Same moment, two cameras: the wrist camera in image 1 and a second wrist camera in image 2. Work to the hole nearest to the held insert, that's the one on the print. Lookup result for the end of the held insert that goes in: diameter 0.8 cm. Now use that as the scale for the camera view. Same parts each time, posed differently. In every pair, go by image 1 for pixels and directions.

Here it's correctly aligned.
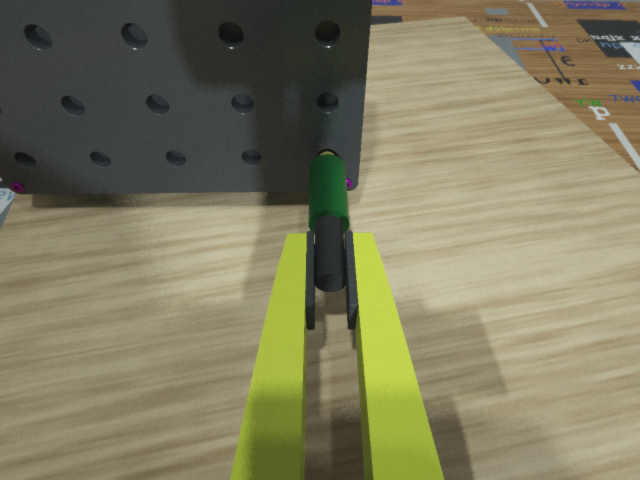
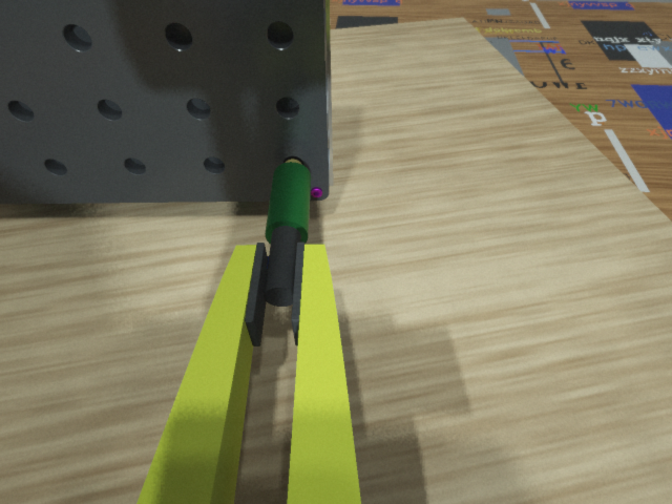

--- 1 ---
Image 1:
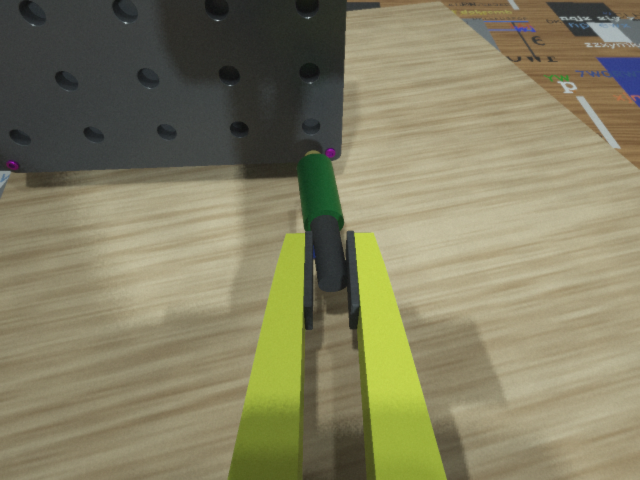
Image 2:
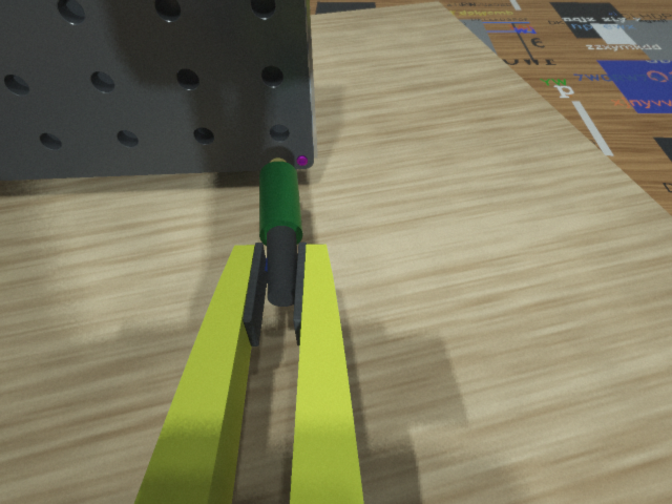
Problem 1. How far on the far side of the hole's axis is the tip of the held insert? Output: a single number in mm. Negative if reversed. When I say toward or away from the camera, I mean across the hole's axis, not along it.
1.8
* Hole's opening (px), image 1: (311, 127)
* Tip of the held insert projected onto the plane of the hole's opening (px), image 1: (311, 130)
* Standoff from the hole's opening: 20.3 mm

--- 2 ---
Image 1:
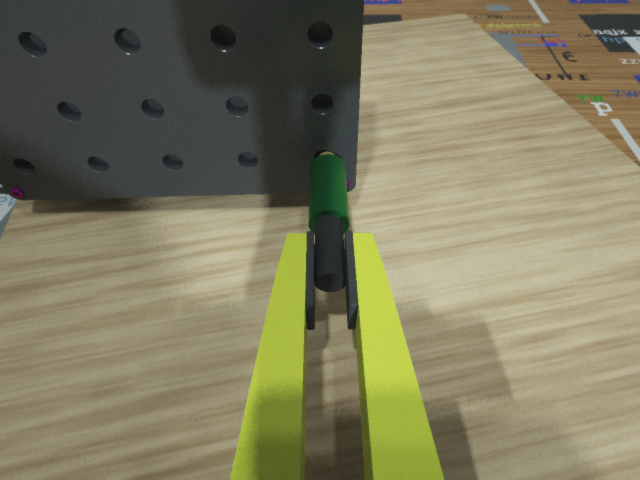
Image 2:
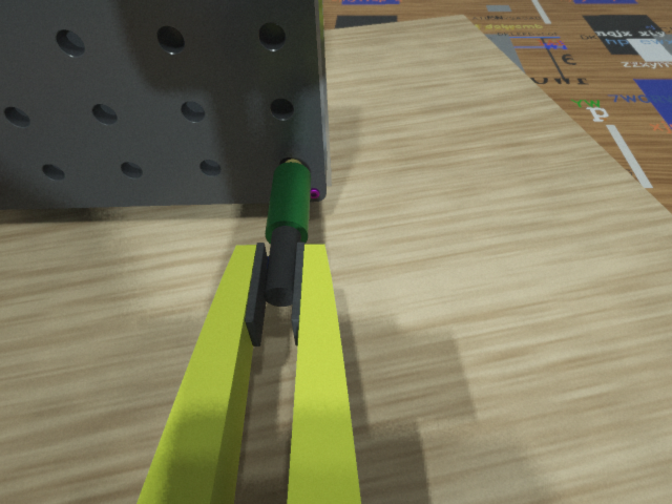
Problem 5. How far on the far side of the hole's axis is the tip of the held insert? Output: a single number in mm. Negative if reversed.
0.1
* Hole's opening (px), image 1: (323, 158)
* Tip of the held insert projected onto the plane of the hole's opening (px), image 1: (327, 158)
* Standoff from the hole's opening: 0.2 mm
